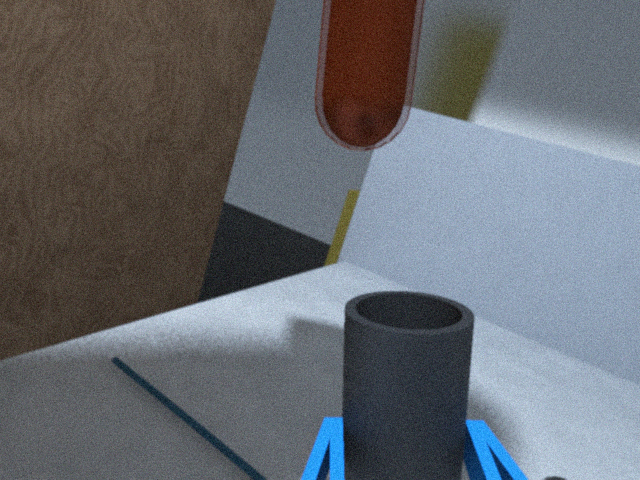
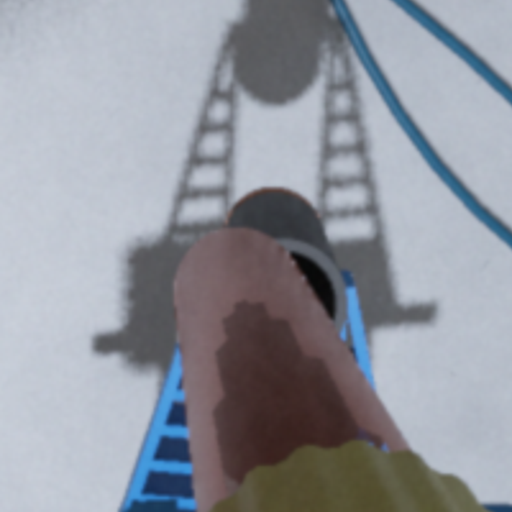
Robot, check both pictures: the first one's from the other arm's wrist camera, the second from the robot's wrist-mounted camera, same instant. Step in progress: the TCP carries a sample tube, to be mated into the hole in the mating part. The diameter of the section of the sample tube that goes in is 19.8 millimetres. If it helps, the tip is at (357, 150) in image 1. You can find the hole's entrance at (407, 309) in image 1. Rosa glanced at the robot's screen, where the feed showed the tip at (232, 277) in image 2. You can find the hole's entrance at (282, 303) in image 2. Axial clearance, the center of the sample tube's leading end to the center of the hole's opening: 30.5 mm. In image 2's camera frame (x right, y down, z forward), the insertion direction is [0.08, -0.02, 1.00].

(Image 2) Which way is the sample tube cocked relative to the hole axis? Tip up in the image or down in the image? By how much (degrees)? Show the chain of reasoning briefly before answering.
Tip at (232, 277)
50 mm back along its center line: (264, 371)
If it were straight, that would be at (229, 378)
The difference has a component of 7.7 px up in the image
At about 8.31 px/mm, that's 7.7 / 8.31 = 0.9 mm
Its rear end leans asin(0.9 / 50) = 1° that way, so its tip points down in the image
Answer: down, 1 degree
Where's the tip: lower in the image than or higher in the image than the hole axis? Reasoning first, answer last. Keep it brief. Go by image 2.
Tip at (232, 277), hole at (282, 303)
Gap along the axis ≈ 30.5 mm
Pushed straight in, it lands at (233, 239)
Its miss has a component of 63.1 px up in the image
Scale that way ≈ 5.23 px/mm
Offset = 63.1 / 5.23 = 12.1 mm
Answer: higher
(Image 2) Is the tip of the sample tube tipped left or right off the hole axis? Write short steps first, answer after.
Tip at (232, 277)
50 mm back along its center line: (264, 371)
If it were straight, that would be at (229, 378)
The difference has a component of 35.5 px right
At about 8.39 px/mm, that's 35.5 / 8.39 = 4.2 mm
Its rear end leans asin(4.2 / 50) = 5° that way, so its tip points left
Answer: left
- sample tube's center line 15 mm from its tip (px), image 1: (365, 75)
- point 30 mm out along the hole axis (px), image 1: (415, 152)
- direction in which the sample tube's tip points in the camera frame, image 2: [-0.01, 0.00, 1.00]
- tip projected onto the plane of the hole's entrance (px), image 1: (353, 290)
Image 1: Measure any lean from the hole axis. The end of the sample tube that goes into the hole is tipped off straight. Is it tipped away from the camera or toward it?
toward
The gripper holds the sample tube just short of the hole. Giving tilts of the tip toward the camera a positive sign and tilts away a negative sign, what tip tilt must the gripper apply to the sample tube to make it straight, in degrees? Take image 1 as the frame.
-2°
